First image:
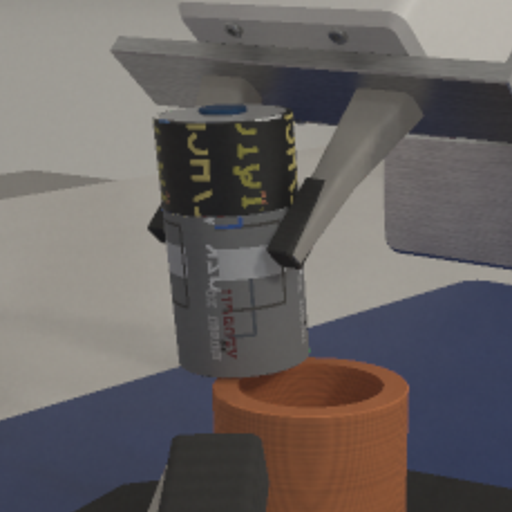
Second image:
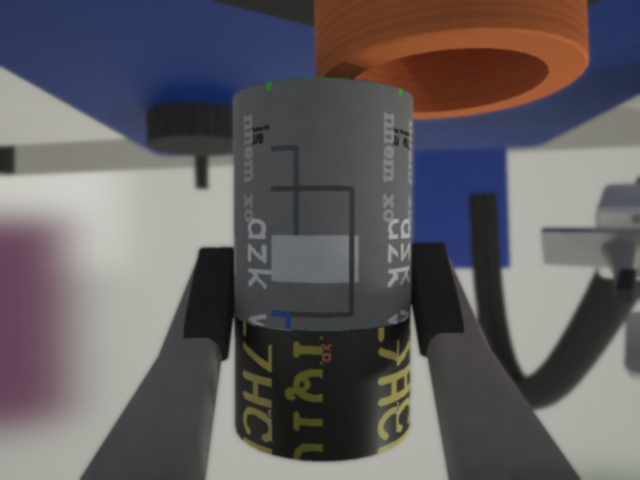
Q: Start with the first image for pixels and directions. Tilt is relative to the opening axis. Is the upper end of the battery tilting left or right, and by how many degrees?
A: Left, 4 degrees
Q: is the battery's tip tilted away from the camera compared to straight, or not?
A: yes
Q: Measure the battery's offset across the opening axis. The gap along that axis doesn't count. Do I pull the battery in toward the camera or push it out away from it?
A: Pull it in toward the camera, 16 mm.
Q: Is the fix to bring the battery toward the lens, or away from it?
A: Toward the lens, 16 mm.
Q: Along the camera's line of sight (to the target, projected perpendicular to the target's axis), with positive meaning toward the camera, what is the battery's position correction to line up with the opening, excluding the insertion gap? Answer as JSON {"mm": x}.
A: {"mm": 16}
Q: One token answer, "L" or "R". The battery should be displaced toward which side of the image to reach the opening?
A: R
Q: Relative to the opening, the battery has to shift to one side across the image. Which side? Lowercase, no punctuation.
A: right
